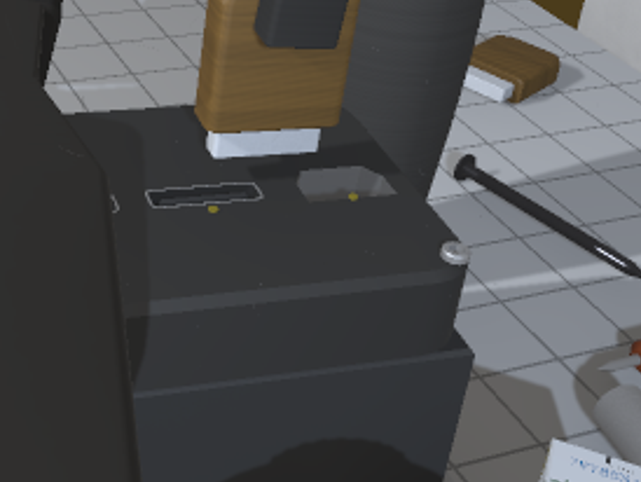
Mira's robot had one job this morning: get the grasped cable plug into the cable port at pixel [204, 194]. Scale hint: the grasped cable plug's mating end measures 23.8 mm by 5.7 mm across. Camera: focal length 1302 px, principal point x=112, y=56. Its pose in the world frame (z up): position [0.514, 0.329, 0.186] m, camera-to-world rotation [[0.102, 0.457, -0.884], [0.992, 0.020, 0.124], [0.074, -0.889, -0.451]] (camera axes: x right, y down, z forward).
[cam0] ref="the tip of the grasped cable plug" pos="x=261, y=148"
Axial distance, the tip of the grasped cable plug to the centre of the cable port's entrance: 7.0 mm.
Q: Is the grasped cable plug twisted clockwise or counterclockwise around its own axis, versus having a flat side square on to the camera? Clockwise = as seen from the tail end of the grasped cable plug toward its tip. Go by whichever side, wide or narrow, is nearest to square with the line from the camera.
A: Counterclockwise
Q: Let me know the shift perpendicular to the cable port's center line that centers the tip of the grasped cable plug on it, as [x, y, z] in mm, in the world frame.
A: [7.4, -13.0, 0.0]
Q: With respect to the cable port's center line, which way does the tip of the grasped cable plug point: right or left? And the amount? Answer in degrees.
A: 0.0°
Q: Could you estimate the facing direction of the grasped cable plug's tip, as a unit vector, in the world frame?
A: [0.00, 0.00, -1.00]
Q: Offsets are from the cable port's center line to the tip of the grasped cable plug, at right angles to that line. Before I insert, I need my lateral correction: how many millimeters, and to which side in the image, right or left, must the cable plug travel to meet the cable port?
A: 11 mm, left
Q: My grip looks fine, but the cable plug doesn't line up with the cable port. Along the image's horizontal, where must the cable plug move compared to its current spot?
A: To the left of it.
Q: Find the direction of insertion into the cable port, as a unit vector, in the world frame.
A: [0.00, 0.00, -1.00]
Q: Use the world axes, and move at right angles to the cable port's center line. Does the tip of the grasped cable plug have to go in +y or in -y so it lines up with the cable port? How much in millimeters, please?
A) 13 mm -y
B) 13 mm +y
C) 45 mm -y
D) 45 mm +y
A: A
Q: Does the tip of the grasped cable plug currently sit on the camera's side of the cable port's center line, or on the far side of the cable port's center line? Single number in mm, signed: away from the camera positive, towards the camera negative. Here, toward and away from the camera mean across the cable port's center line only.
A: 10
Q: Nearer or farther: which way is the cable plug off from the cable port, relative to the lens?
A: Farther
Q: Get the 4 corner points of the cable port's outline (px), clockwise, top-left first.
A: x=145, y=191, x=252, y=182, x=262, y=197, x=154, y=207
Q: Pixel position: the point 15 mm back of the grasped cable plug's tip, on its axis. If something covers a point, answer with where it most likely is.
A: x=270, y=87
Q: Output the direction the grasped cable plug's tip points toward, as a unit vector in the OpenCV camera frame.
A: [-0.07, 0.89, 0.45]
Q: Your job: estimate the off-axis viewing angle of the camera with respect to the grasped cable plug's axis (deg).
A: 59.9
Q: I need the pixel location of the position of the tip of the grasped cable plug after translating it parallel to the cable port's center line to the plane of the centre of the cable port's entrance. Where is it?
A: x=257, y=176
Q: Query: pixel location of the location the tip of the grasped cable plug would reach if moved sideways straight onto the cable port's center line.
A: x=207, y=166
